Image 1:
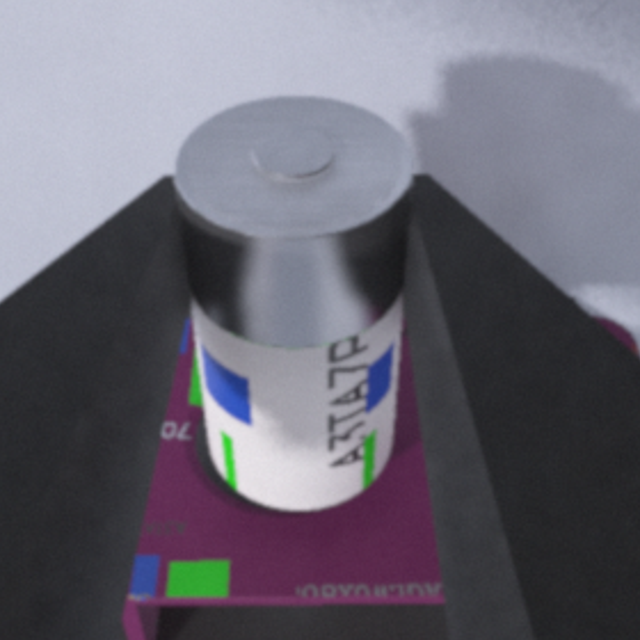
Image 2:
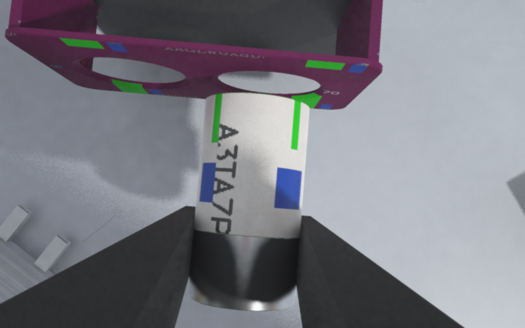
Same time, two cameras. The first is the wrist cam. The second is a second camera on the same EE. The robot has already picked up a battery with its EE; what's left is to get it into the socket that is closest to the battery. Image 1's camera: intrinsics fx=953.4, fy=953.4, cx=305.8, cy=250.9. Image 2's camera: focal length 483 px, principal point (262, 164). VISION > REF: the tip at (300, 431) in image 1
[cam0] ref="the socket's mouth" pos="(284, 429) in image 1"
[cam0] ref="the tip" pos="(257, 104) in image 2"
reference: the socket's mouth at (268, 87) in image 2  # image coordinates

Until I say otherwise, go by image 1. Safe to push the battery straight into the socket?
No. Move the battery 2.9 mm left and 6.3 mm away from the camera. Then push it straight in.
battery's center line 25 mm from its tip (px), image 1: (298, 337)
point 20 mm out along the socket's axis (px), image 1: (281, 359)
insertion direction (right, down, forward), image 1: [0.01, 0.75, 0.66]
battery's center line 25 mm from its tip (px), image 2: (251, 182)
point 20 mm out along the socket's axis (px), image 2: (263, 146)
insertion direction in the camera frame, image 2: [0.08, -0.99, 0.07]
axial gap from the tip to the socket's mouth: 7.3 mm
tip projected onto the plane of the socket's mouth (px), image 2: (259, 81)
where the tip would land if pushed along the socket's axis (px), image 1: (301, 456)
